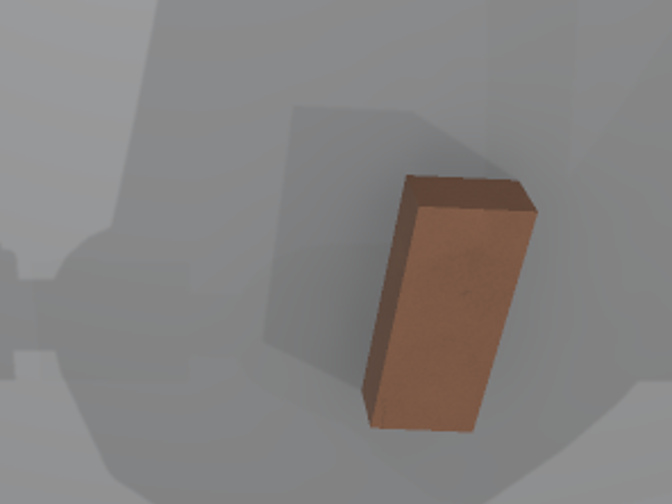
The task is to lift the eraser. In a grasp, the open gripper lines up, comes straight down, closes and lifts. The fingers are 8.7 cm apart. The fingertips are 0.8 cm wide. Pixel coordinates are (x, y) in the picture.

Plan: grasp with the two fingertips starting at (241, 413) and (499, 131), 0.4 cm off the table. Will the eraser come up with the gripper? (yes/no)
no
